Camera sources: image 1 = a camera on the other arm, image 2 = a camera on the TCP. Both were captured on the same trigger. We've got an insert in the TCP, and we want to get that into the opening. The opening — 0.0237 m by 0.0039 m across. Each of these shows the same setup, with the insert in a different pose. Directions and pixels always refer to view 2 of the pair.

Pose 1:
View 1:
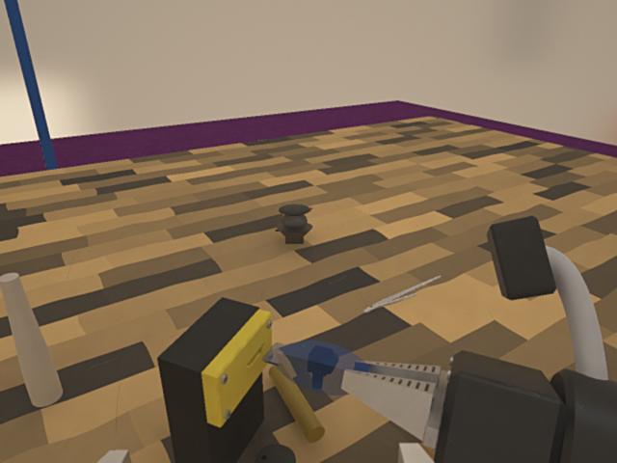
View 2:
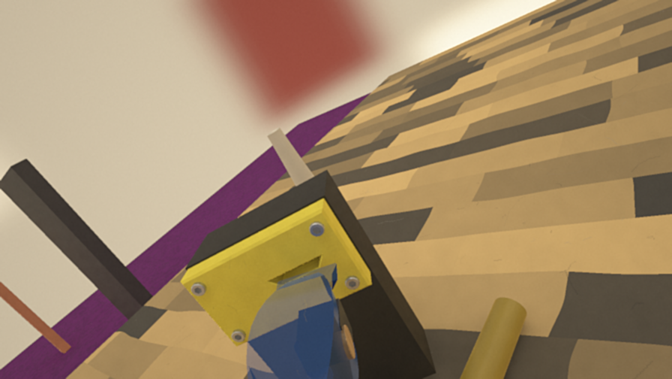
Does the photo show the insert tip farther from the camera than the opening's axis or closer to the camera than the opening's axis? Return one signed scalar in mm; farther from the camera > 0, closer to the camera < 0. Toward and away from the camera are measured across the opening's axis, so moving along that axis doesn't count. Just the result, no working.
-3.3
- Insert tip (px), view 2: (308, 275)

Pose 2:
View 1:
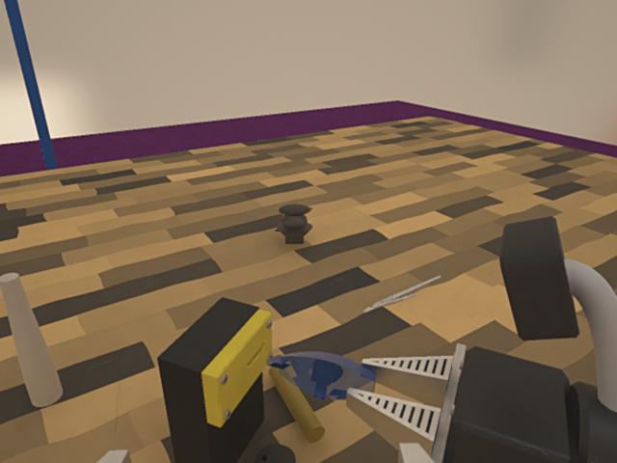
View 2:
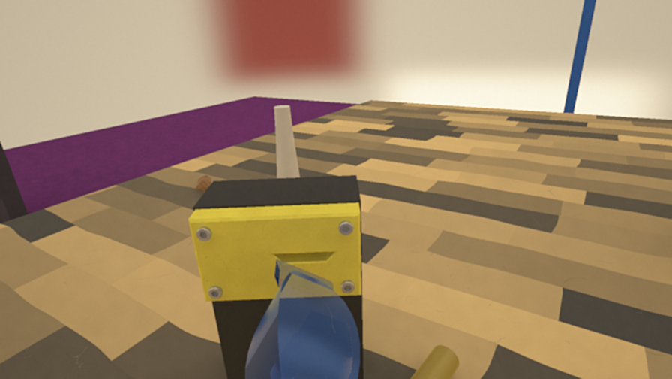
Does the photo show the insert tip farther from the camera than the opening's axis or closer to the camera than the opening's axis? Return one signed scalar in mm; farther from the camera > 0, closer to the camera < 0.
0.0
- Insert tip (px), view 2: (303, 273)

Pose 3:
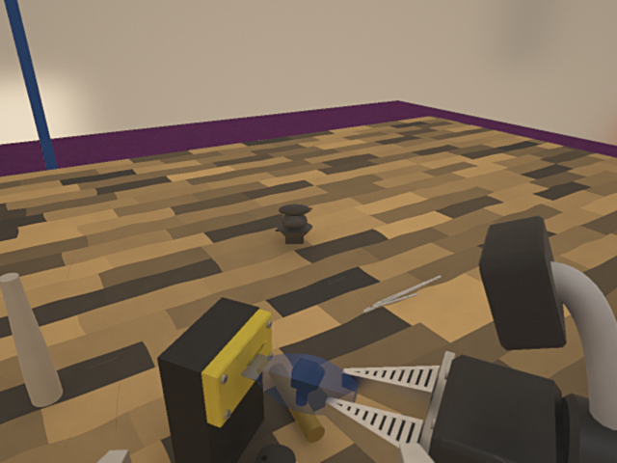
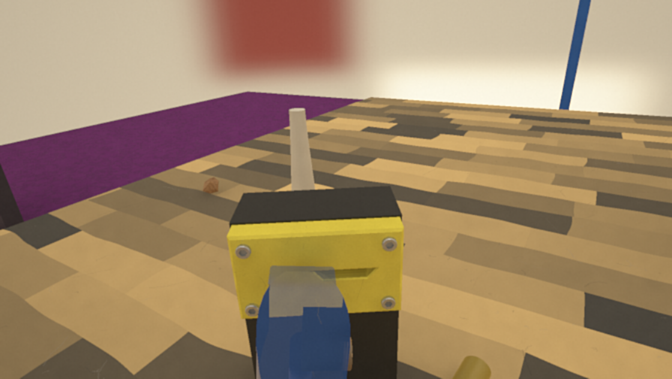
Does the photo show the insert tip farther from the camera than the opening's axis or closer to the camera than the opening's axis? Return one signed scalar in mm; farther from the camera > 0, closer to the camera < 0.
-5.1
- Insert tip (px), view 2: (302, 269)

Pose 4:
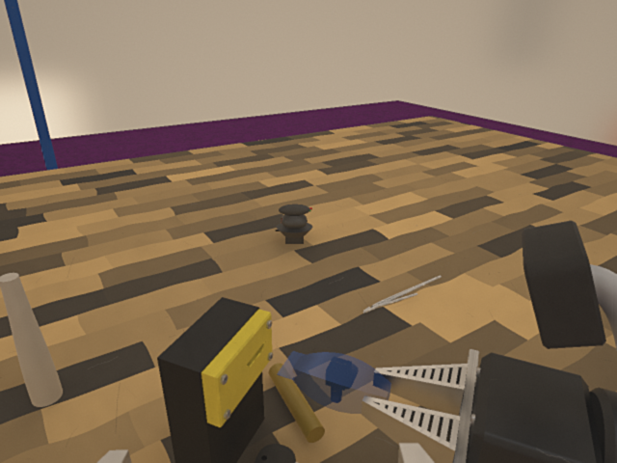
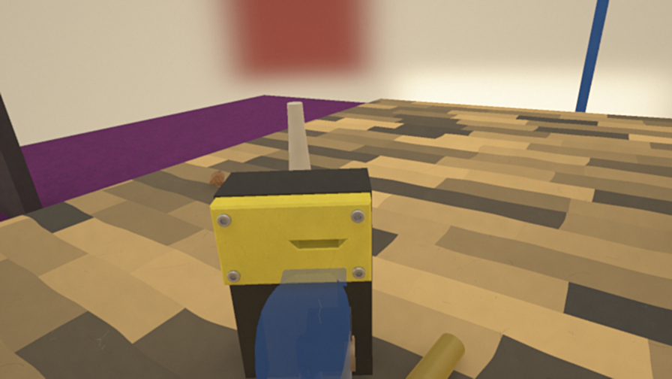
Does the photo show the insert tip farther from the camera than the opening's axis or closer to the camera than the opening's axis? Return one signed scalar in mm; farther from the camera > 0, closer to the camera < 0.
0.0
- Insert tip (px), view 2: (315, 272)

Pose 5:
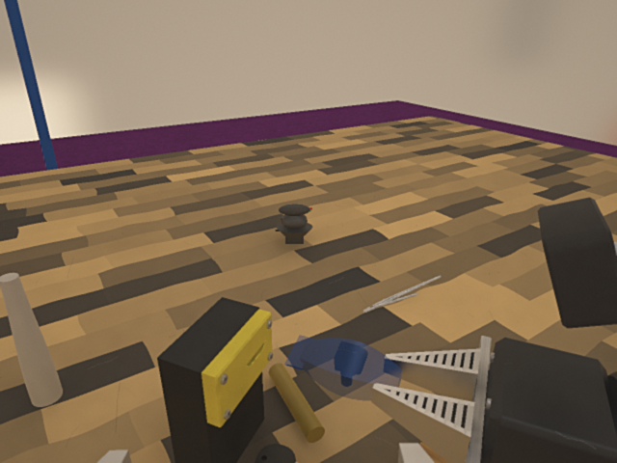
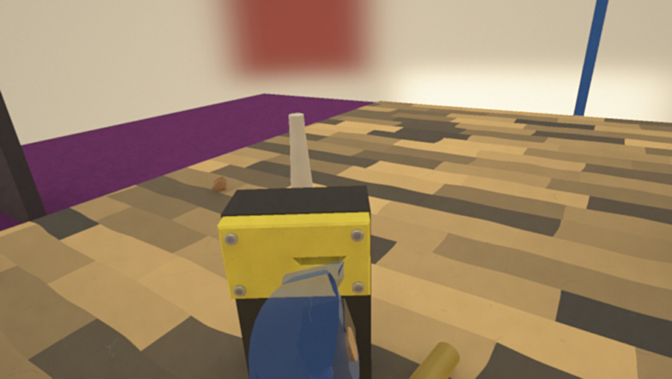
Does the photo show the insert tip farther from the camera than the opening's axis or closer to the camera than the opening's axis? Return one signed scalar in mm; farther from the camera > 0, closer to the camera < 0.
-11.9
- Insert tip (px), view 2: (314, 270)

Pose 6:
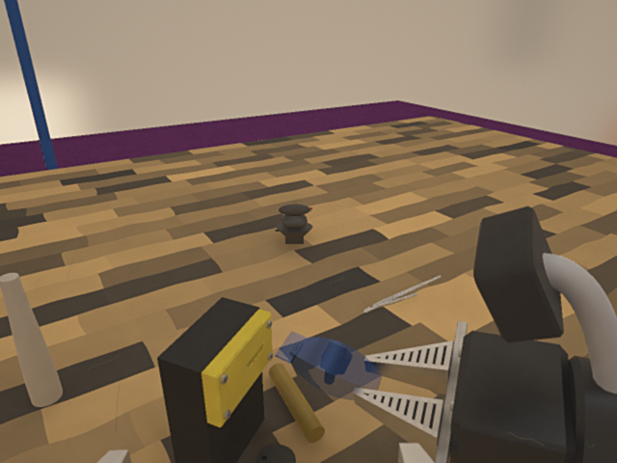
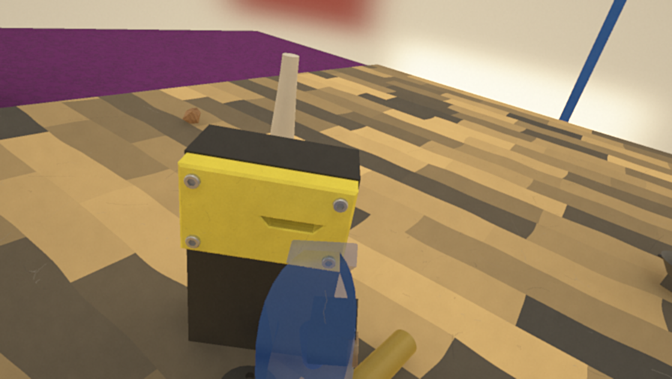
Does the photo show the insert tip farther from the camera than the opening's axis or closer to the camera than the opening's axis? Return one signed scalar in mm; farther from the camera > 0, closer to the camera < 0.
-2.7
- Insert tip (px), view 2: (325, 244)
